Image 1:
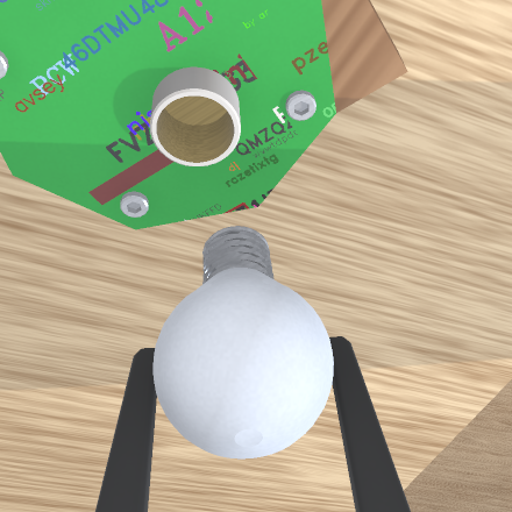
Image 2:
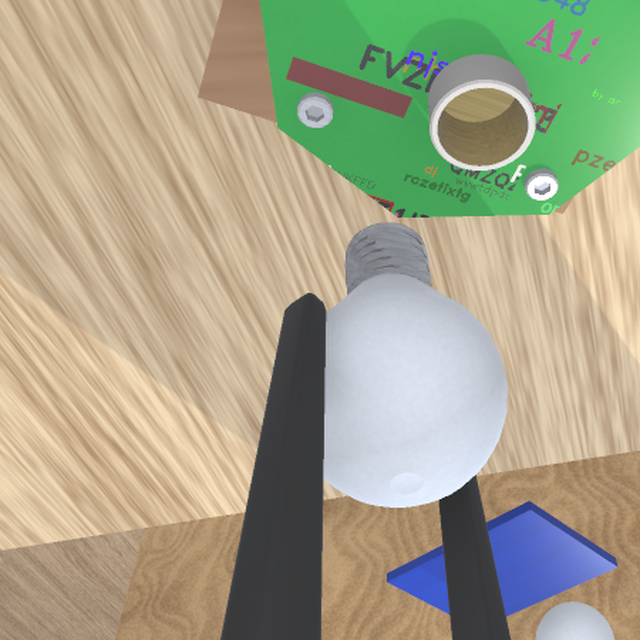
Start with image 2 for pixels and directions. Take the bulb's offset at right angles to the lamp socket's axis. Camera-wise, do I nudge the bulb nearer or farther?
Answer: nearer

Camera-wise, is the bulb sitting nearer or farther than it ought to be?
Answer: farther

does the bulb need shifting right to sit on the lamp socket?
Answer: yes

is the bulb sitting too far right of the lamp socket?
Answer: no

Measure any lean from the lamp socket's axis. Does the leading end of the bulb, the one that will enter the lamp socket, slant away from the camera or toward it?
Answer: away

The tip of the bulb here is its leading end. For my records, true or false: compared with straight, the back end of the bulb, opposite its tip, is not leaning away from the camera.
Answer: True

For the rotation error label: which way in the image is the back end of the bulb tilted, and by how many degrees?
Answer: Right, 4°

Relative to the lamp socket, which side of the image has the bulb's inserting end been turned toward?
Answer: Left

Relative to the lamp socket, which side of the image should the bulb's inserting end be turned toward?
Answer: Right
